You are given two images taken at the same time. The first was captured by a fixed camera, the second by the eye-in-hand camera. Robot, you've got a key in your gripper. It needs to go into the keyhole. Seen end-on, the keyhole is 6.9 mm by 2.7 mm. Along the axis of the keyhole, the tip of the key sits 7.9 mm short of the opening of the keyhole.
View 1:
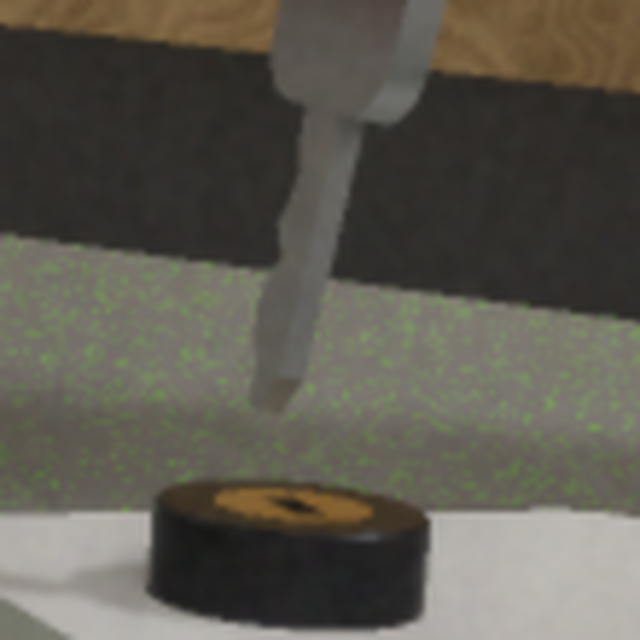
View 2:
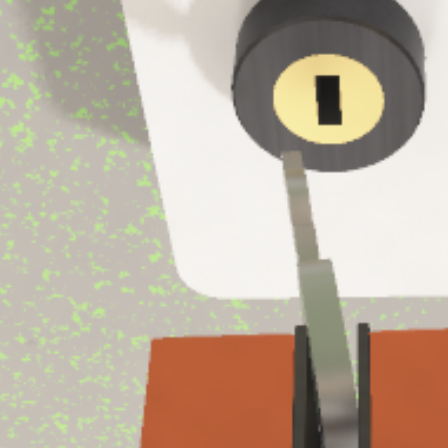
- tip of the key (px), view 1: x=264, y=409
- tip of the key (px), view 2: x=291, y=158
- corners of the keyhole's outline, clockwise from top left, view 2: x=314, y=74, x=339, y=74, x=342, y=124, x=318, y=125
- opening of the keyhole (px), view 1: x=293, y=505
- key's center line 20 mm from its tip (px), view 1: x=325, y=152
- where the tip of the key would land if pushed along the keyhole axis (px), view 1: x=256, y=510
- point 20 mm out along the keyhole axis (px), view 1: x=315, y=249
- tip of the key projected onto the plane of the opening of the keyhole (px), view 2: x=294, y=112
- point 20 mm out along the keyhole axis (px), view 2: x=322, y=224
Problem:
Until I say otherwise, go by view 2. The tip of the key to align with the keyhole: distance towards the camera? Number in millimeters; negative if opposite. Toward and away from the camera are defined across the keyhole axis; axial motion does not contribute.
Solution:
+2
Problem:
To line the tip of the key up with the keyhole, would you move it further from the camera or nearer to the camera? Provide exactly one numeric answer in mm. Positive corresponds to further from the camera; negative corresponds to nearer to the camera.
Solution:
-2
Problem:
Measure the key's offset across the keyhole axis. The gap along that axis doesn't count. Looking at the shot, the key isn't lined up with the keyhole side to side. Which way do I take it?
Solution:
Right
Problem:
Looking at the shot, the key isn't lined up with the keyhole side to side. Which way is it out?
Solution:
Left
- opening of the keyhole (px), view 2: x=328, y=100
